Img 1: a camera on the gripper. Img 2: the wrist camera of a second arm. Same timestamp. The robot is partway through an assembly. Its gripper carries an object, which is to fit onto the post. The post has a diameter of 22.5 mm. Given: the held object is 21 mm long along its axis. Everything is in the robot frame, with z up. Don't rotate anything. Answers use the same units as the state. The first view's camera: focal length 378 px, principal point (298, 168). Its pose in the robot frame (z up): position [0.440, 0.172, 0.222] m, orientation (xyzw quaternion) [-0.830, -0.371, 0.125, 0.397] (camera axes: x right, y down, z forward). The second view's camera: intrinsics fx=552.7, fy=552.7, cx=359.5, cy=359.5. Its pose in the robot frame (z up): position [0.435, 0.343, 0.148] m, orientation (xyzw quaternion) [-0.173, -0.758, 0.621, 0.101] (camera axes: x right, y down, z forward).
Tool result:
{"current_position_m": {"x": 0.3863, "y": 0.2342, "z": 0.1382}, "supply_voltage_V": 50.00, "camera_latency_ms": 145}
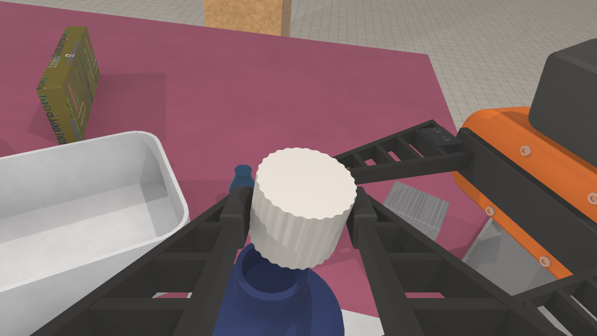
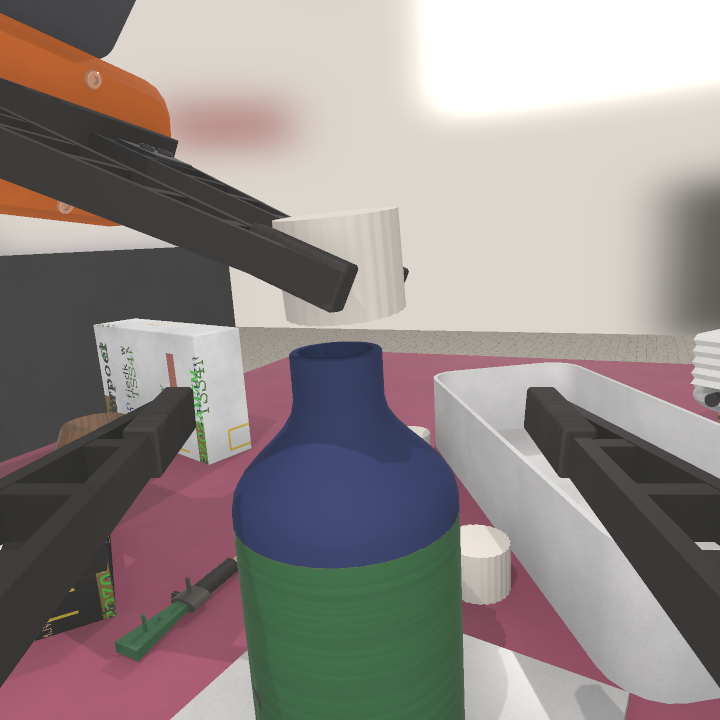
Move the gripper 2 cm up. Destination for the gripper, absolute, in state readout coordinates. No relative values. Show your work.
Now at {"x": 0.3863, "y": 0.2342, "z": 0.1382}
Move by {"x": 0.0000, "y": 0.0000, "z": 0.0200}
x: 0.3863 + 0.0000 = 0.3863
y: 0.2342 + 0.0000 = 0.2342
z: 0.1382 + 0.0200 = 0.1582
Final answer: {"x": 0.3863, "y": 0.2342, "z": 0.1582}

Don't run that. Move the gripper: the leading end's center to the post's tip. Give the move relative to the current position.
{"x": 0.0003, "y": -0.0081, "z": -0.0101}
